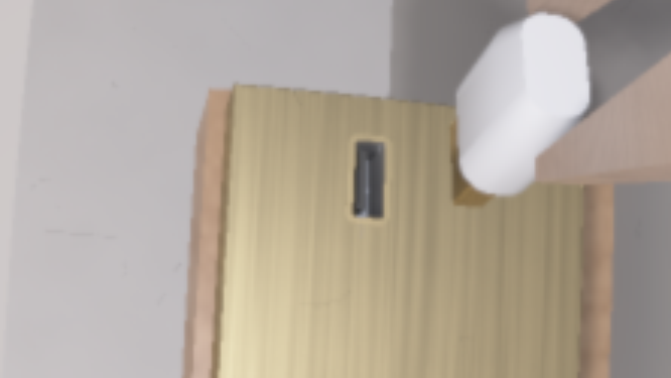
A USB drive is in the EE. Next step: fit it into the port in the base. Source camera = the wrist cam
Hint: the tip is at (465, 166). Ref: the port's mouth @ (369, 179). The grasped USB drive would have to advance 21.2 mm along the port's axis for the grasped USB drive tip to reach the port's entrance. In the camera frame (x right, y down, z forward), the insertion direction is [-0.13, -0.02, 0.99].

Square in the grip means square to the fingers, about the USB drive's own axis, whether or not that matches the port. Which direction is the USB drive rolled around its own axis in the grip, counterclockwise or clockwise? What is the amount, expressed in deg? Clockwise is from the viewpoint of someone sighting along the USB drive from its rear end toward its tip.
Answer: clockwise, 2°
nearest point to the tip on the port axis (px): (403, 149)
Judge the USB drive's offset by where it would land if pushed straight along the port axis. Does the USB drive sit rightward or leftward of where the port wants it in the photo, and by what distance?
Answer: Rightward, 9 mm
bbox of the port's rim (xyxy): [352, 139, 386, 219]
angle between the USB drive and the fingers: 8°
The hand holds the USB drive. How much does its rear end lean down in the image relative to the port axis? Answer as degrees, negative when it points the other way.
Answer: -9
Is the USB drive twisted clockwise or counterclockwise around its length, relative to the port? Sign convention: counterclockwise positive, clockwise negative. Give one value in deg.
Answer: 1
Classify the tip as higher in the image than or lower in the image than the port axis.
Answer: lower
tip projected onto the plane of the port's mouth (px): (425, 194)
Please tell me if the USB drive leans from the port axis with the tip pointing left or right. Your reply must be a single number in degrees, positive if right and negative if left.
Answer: -1
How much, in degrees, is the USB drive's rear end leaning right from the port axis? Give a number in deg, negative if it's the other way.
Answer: 1
